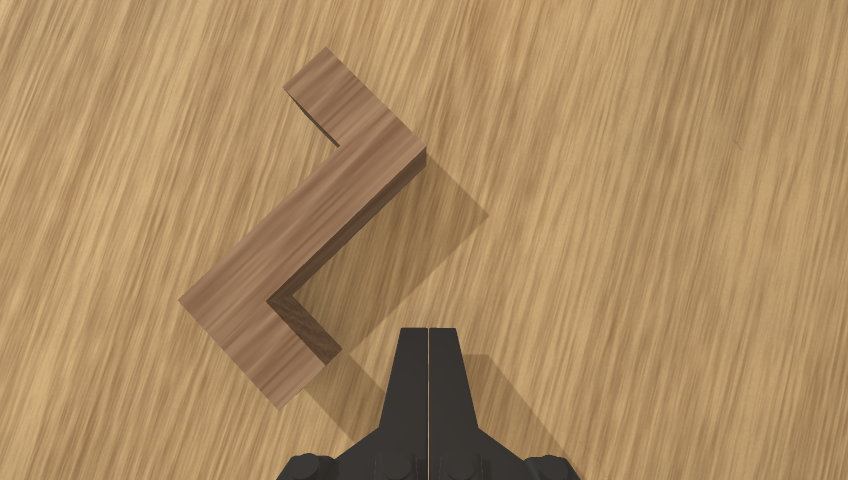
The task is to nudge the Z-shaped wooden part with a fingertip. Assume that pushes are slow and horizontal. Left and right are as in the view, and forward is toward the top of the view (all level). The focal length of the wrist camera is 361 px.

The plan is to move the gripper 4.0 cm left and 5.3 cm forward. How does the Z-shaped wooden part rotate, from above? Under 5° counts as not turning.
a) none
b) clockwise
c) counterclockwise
c
